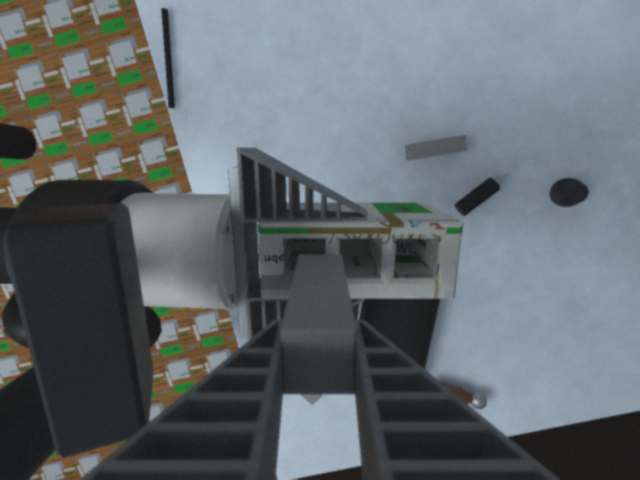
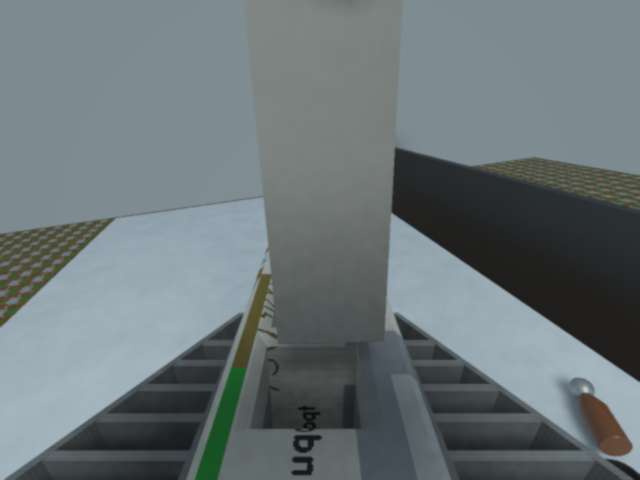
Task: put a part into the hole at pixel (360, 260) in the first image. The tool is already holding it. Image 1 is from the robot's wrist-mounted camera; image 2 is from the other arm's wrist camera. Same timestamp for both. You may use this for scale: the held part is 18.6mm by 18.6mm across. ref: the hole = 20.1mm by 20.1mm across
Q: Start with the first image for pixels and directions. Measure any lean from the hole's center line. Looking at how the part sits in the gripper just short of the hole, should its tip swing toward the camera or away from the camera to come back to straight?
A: Its tip should swing 1.9° toward the camera.
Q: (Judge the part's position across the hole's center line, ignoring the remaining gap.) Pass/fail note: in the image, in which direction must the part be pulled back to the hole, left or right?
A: Right
